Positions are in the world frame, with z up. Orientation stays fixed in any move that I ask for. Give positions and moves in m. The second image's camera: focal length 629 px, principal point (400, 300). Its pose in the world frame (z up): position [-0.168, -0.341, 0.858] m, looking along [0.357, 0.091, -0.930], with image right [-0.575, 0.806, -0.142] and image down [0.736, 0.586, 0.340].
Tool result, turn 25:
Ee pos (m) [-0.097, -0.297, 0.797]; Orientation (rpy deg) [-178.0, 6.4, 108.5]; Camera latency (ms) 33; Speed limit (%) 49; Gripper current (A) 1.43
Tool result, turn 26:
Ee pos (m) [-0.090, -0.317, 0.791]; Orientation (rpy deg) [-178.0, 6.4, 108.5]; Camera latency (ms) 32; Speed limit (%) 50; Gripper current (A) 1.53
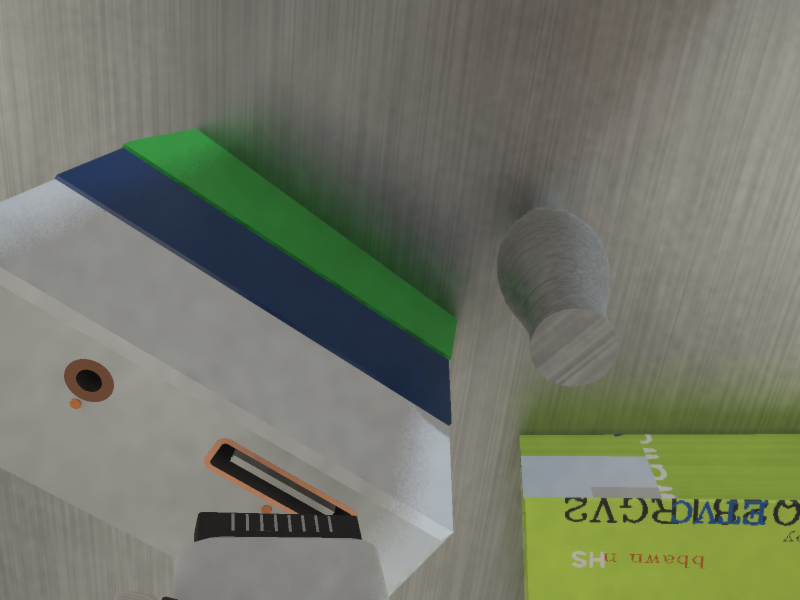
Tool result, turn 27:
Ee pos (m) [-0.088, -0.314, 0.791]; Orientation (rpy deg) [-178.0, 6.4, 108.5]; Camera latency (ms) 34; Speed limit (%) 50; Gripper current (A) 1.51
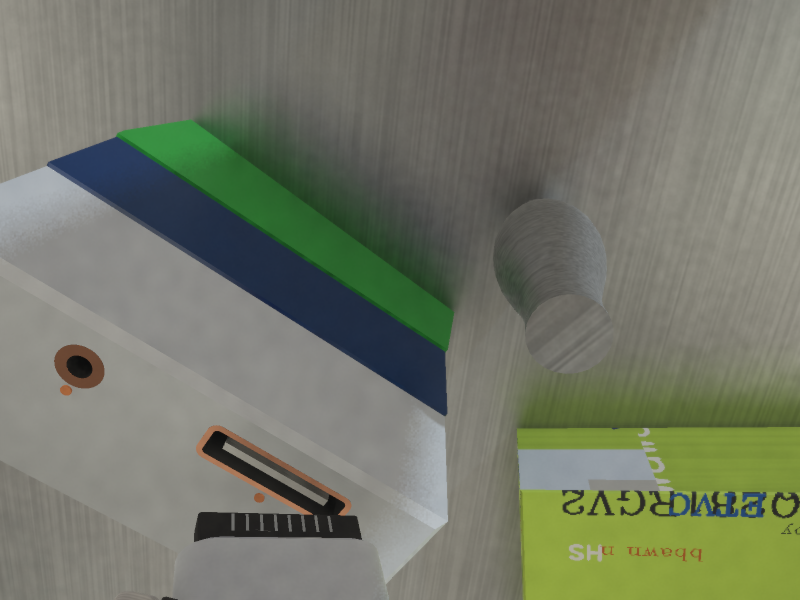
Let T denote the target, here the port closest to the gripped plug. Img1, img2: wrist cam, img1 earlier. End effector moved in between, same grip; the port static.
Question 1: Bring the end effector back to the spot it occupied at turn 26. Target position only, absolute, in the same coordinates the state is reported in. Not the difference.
[-0.090, -0.317, 0.791]

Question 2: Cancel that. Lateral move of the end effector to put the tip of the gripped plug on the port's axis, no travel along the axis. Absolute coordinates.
[-0.089, -0.318, 0.791]

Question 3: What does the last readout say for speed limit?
50%
